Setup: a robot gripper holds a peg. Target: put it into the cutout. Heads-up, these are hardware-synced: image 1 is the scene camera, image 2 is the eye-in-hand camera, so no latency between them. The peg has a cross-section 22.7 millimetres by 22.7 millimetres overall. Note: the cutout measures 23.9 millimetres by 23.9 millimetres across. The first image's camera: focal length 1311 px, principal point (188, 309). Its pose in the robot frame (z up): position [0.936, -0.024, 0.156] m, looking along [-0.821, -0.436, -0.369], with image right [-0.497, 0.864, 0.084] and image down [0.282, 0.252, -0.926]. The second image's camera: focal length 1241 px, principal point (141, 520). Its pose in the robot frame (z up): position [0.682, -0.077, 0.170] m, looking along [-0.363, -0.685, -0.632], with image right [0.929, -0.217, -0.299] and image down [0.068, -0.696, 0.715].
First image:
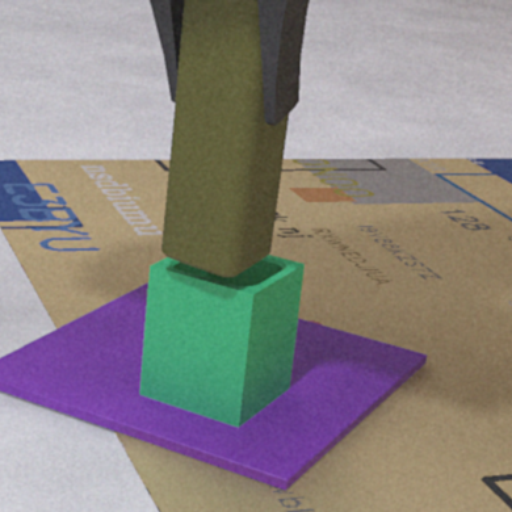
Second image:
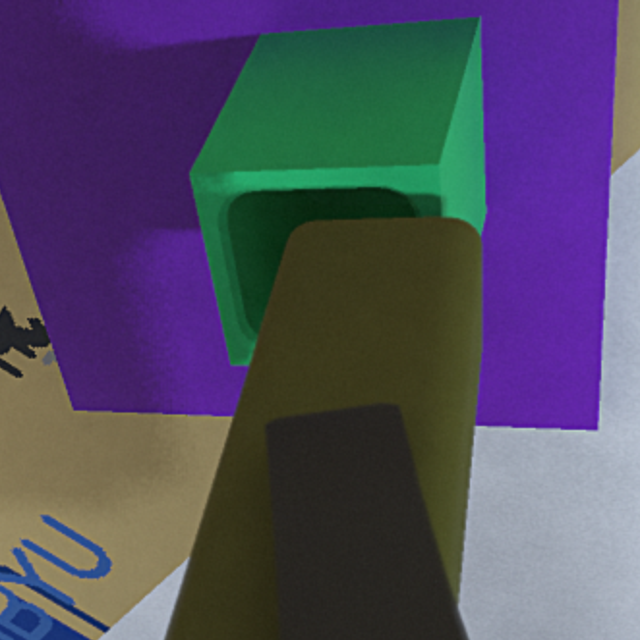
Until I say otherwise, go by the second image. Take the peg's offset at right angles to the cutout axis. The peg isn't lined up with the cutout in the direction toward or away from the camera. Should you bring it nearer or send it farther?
Farther
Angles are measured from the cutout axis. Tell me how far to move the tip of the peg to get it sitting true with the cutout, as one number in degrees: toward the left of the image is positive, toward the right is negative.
-2.7°
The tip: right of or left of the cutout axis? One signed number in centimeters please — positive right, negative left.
0.81
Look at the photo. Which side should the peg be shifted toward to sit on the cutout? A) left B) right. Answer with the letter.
A
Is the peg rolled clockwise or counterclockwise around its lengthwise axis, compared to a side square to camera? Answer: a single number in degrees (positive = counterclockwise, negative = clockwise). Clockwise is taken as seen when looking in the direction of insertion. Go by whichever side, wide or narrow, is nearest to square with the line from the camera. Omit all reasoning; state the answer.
11.7
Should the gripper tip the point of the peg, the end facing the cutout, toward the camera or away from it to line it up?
Toward the camera
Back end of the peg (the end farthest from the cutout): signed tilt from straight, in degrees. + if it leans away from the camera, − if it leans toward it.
-4.2°
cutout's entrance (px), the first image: (228, 264)
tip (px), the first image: (216, 254)
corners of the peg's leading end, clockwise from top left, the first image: (161, 255), (202, 231), (269, 254), (230, 279)
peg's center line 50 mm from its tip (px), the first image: (237, 65)
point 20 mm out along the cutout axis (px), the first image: (236, 191)
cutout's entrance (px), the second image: (324, 274)
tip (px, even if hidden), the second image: (386, 296)
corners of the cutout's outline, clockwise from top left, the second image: (218, 195), (412, 190), (424, 350), (249, 347)
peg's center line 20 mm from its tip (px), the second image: (366, 396)
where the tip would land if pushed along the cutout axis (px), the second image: (393, 271)
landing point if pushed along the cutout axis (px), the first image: (214, 273)
